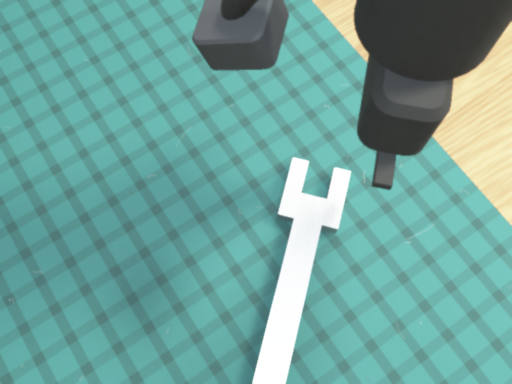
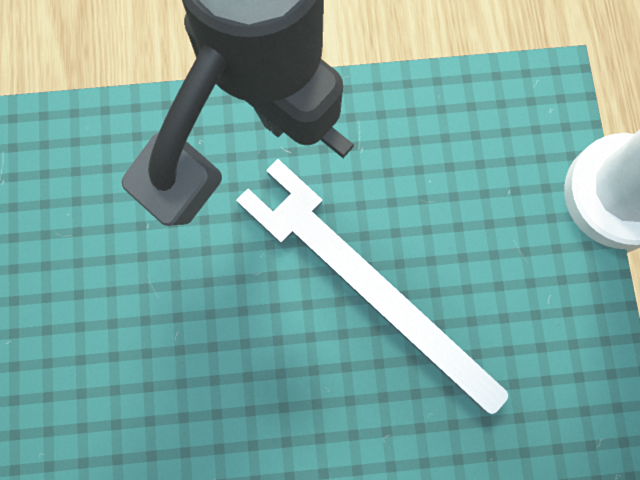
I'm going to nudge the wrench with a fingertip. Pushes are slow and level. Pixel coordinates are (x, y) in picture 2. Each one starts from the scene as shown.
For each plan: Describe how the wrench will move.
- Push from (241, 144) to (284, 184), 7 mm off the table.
It slides along with almost no turn.
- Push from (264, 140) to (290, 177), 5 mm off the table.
It slides along with almost no turn.
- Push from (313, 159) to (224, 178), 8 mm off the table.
It slides, and turns counterclockwise by about 10° (seen from above).
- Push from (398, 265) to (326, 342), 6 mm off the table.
It slides, and turns clockwise by about 30° (seen from above).
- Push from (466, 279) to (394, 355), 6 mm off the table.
It slides, and turns clockwise by about 20° (seen from above).
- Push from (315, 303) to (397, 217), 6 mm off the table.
It slides, and turns clockwise by about 25° (seen from above).
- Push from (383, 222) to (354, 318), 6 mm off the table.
It slides along with almost no turn.
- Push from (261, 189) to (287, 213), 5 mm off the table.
It slides along with almost no turn.
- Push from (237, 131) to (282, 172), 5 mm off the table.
It slides along with almost no turn.
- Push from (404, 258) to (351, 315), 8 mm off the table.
It slides, and turns clockwise by about 20° (seen from above).
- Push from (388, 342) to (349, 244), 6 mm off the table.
It slides along with almost no turn.
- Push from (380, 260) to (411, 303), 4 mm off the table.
It slides along with almost no turn.
